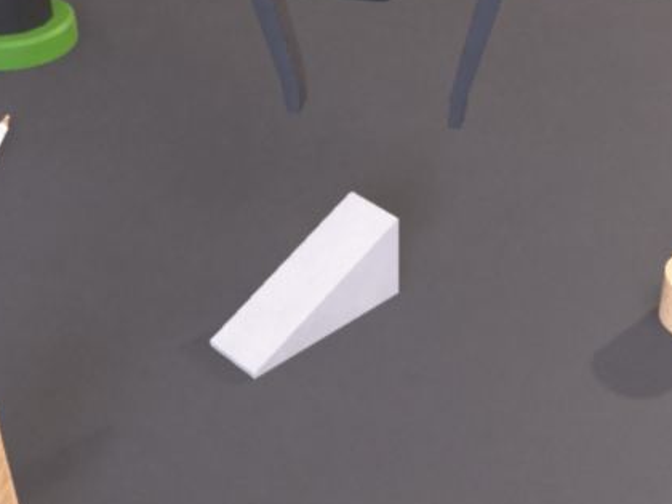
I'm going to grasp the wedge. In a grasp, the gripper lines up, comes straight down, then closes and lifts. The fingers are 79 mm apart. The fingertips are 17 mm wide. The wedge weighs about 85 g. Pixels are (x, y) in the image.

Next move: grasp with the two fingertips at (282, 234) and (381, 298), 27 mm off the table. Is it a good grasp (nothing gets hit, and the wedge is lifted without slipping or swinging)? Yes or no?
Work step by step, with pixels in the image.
Way in: clear.
The fingers overlap it by 11 mm from their tips.
Width at the pads: 35 mm
Once gripped, the pads press on it head-on.
Weight: about 85 g
Center of mass: (327, 281), 2 mm horizontally from the middle of where it's gripped
The pads can hold that.
Answer: Yes
